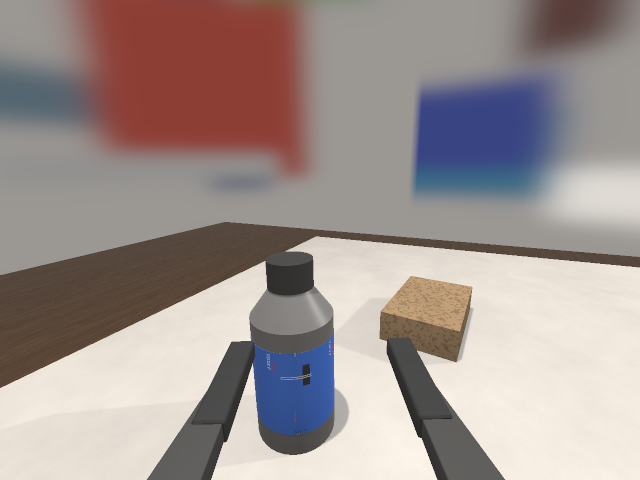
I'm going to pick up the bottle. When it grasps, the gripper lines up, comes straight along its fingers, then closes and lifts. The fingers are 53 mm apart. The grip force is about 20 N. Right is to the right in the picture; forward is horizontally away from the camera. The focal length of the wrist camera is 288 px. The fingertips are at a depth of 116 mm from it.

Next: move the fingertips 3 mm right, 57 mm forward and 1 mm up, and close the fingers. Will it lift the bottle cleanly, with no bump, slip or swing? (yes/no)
no

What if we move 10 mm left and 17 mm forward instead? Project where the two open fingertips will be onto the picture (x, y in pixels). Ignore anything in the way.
(241, 326) and (356, 324)

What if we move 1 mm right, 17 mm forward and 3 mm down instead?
(266, 331) and (380, 328)
